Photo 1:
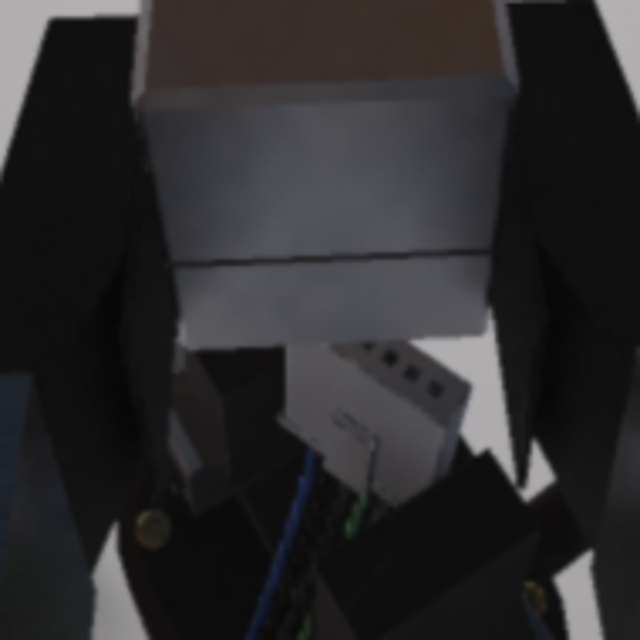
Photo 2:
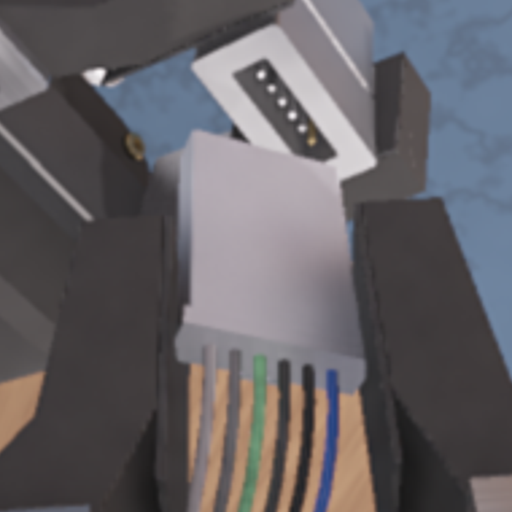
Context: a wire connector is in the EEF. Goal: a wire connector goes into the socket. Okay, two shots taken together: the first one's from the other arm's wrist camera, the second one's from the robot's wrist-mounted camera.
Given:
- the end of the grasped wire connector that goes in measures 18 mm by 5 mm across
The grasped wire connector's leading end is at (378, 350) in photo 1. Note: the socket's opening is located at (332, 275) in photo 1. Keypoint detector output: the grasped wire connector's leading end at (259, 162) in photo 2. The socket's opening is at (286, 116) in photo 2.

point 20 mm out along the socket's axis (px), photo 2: (277, 226)
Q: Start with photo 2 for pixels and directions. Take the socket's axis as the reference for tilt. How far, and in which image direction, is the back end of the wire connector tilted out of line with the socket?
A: 6.3° to the right
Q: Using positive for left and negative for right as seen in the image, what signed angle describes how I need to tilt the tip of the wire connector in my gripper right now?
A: -6.3°
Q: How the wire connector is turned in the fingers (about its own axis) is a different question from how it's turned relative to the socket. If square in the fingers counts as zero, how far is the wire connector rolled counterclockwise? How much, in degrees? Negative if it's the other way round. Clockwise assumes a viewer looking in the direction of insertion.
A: -23.2
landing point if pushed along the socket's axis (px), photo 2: (266, 96)
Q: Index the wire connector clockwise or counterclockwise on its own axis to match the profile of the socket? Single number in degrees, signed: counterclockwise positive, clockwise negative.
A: -37.4
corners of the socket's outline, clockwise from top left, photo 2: (229, 73), (266, 56), (340, 156), (305, 170)
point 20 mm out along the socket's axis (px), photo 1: (336, 383)
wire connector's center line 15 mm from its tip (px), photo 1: (370, 407)
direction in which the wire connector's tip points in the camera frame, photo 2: [-0.06, -0.63, 0.77]
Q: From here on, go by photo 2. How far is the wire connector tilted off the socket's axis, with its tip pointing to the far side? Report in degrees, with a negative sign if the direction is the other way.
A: +1.6
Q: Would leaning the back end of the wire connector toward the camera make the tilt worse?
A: Yes
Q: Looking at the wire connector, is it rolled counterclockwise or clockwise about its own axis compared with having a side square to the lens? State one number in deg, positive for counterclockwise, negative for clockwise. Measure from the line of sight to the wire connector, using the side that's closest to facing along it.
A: -23.2
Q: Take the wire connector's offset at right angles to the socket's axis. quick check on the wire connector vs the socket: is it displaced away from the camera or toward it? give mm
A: toward the camera, 2.9 mm
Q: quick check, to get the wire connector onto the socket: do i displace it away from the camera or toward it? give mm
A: away from the camera, 2.9 mm
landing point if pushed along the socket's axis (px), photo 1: (379, 279)
